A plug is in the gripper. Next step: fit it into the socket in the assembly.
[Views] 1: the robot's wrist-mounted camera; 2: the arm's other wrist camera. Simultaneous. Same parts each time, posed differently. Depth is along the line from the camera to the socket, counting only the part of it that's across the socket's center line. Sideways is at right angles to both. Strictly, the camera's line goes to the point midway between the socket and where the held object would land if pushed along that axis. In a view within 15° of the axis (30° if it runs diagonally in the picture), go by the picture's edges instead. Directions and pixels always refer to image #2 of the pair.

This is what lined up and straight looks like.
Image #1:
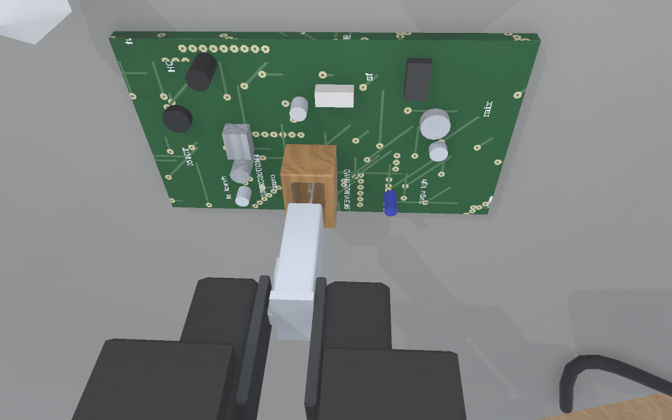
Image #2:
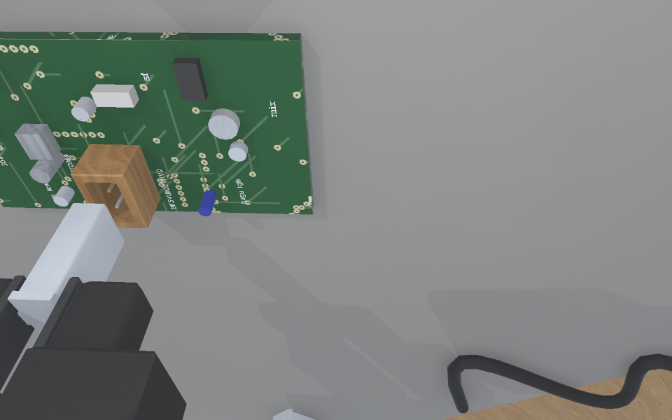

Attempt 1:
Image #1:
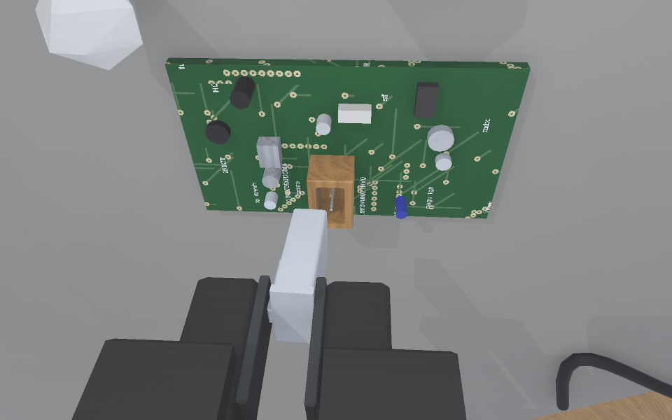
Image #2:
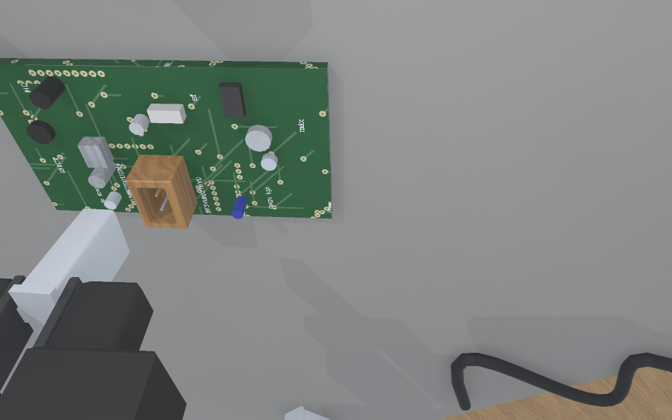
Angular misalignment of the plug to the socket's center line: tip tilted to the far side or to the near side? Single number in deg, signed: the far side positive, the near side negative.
4
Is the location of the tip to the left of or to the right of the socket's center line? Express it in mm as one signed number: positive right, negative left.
-8.8
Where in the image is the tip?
[107, 230]
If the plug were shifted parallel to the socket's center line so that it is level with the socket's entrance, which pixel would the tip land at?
[135, 179]
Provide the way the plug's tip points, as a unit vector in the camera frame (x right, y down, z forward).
[0.09, -0.62, 0.78]

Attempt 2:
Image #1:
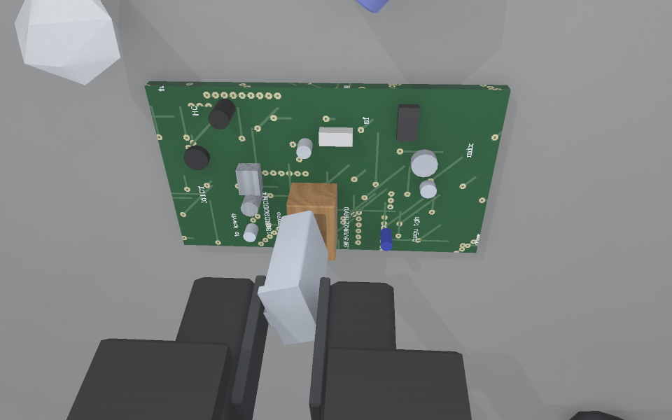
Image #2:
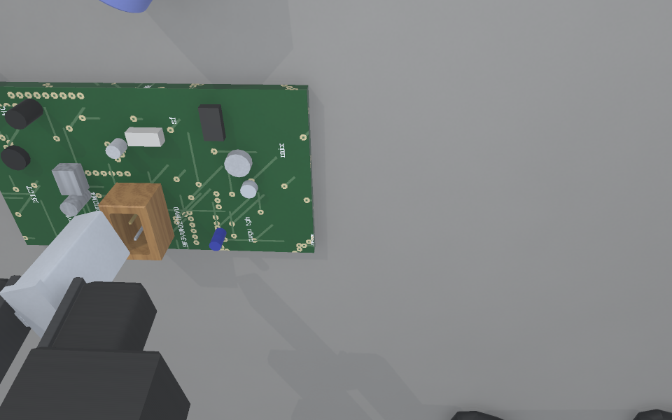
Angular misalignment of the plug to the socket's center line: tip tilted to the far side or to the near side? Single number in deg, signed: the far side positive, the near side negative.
1
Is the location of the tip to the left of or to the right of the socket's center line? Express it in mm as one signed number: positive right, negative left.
-5.8
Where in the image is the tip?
[103, 235]
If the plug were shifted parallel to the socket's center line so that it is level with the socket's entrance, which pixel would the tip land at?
[121, 210]
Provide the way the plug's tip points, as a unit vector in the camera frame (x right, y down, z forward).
[0.05, -0.56, 0.82]

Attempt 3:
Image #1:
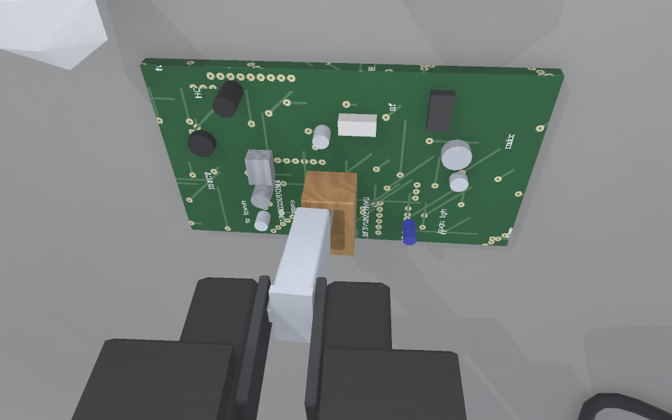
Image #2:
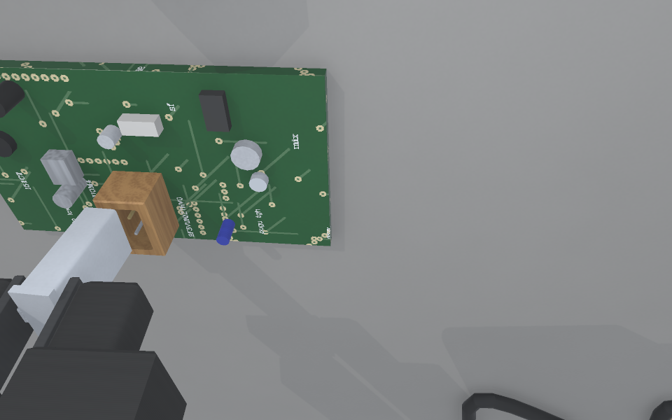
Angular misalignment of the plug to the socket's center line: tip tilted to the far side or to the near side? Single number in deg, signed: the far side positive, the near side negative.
1
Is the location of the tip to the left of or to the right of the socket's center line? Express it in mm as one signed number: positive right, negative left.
-4.5
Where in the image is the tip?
[109, 229]
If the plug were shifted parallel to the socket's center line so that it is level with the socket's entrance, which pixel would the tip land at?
[114, 221]
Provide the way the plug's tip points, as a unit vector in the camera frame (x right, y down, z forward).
[0.12, -0.64, 0.76]

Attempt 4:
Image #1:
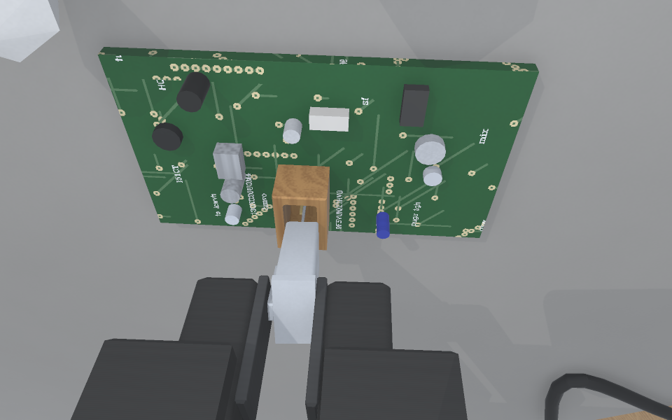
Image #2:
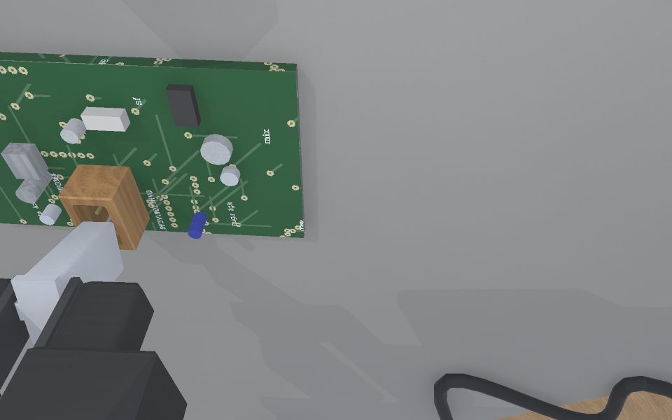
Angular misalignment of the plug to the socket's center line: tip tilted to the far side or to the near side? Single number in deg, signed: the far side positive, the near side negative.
19
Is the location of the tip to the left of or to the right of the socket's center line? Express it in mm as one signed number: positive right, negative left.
3.4
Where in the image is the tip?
[103, 246]
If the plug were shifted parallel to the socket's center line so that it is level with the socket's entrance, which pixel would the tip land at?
[107, 238]
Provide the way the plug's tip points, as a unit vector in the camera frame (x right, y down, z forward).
[0.00, -0.42, 0.91]

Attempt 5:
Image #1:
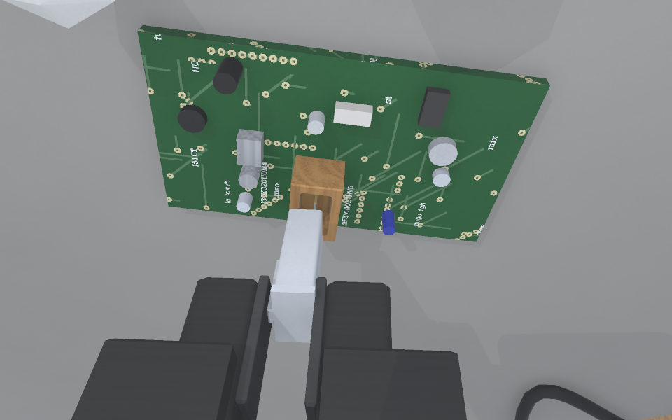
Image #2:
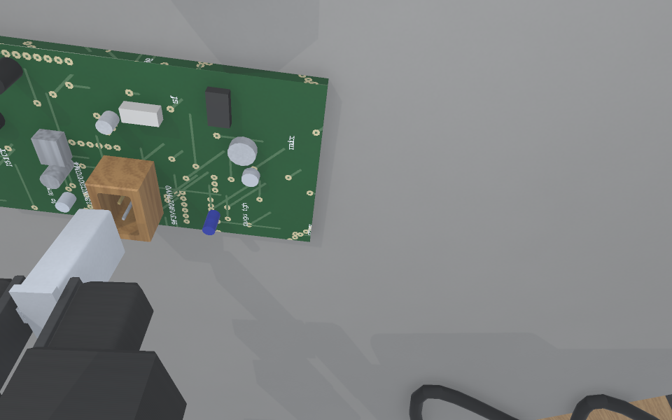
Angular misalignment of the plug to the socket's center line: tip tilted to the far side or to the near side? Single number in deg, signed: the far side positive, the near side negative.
4
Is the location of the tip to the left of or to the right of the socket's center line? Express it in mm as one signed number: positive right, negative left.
-1.6
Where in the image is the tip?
[102, 231]
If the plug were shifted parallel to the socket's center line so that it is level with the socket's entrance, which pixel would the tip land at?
[113, 213]
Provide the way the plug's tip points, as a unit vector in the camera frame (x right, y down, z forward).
[0.04, -0.62, 0.79]
